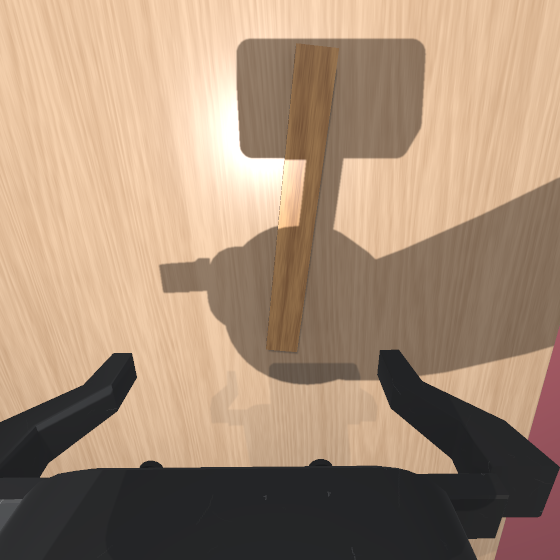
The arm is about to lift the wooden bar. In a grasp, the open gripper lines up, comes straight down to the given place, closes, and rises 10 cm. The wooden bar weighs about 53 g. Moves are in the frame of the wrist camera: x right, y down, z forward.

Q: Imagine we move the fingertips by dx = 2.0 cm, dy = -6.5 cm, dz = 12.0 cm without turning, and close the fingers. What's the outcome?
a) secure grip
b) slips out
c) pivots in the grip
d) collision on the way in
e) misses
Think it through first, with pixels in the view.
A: Open fingertips: (233, 230) and (359, 228)
Their height above the table: 2.4 cm
Way in: clear.
Between the pads: nothing. They close 0.8 cm short of it.
Answer: e
